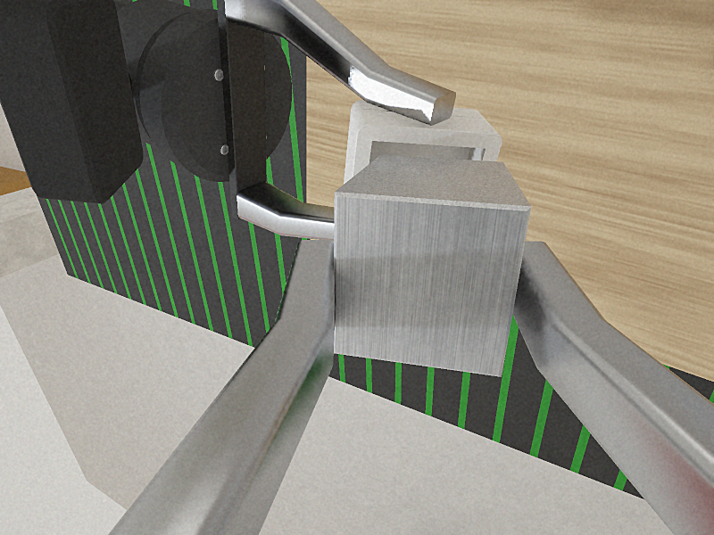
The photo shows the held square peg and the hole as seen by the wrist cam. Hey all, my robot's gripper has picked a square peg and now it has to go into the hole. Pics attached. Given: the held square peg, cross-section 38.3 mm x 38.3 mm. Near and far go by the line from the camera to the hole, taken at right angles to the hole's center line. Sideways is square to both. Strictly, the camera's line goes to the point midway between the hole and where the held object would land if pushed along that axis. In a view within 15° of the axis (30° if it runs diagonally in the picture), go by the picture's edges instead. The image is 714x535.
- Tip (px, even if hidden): [434, 216]
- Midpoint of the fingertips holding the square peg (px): [420, 266]
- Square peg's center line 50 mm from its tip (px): [424, 270]
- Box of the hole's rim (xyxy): [359, 140, 485, 243]
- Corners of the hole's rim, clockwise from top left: [372, 140], [485, 148], [458, 243], [359, 239]
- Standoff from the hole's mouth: 0.0135 m
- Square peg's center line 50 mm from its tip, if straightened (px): [480, 321]
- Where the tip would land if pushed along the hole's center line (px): [426, 196]
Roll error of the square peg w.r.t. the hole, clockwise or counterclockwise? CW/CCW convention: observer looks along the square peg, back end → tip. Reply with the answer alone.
Counterclockwise
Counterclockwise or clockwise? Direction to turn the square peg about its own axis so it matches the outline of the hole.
Clockwise
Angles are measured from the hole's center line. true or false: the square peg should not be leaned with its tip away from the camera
true
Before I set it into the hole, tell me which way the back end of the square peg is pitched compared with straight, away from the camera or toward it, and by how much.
Toward the camera by 22°
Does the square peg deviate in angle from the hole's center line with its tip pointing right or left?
Right
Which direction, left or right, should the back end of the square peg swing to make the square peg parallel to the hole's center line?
Right
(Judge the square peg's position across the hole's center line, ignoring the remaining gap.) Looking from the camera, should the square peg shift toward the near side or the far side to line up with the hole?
Near side
